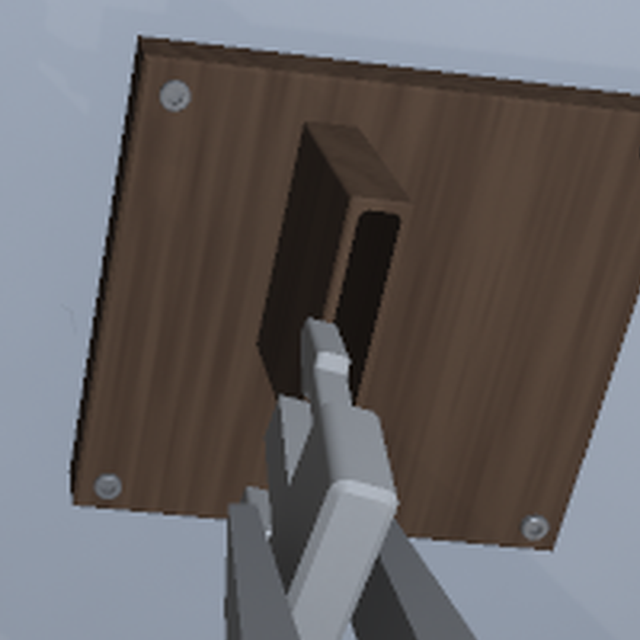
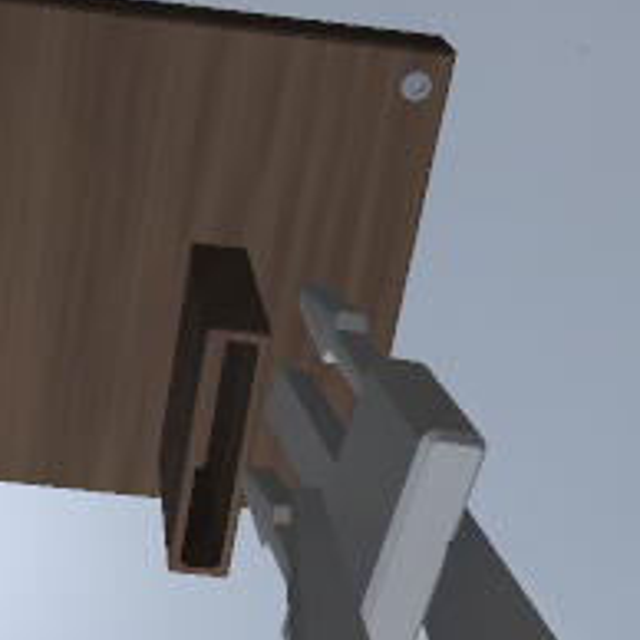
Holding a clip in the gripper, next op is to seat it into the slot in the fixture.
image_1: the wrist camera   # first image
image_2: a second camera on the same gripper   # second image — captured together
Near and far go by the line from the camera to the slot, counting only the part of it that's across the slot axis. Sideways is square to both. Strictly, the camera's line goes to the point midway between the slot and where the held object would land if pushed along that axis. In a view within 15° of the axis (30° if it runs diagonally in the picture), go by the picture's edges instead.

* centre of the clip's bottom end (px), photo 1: (286, 418)
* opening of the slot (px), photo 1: (352, 332)
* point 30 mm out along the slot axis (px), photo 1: (407, 443)
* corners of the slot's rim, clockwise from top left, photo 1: (359, 209), (403, 214), (344, 446), (304, 442)
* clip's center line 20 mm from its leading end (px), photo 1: (295, 494)
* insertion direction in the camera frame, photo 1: [-0.02, -0.42, 0.91]
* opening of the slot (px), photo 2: (218, 458)
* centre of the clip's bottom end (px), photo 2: (286, 389)
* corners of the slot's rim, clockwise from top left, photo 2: (217, 338), (260, 343), (219, 569), (179, 565)
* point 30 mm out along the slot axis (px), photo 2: (239, 577)
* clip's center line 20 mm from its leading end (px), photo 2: (327, 462)
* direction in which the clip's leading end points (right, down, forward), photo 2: [-0.13, -0.37, 0.92]
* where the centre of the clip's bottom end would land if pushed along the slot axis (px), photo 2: (284, 381)
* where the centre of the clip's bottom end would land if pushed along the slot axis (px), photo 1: (283, 408)
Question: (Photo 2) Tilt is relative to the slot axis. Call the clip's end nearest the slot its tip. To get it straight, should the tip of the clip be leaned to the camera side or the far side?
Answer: Lean it 2° to the far side.
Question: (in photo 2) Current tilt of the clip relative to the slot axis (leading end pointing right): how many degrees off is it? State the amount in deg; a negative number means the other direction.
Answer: -7
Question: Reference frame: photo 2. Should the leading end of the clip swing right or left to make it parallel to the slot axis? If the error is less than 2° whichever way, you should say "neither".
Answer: right
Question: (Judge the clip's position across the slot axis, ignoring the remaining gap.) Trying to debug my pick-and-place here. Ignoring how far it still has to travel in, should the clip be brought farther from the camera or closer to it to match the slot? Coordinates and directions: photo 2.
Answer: Farther
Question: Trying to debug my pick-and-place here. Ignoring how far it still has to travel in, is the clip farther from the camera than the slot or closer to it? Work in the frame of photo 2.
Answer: Closer
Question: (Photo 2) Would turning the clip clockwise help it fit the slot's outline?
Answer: No.
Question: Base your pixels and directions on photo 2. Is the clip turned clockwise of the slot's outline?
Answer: Yes.
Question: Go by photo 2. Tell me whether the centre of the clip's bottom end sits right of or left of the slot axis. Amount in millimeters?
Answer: 11 mm right
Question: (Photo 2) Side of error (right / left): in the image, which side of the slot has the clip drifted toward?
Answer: Right
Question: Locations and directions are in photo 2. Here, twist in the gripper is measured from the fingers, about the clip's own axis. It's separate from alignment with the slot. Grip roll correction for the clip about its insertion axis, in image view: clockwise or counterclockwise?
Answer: counterclockwise
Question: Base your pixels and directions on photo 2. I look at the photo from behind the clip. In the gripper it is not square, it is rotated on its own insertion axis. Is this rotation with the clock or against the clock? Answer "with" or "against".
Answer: with
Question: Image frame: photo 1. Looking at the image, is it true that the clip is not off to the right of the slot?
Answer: Yes
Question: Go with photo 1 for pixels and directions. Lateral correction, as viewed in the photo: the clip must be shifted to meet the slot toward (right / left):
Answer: Right
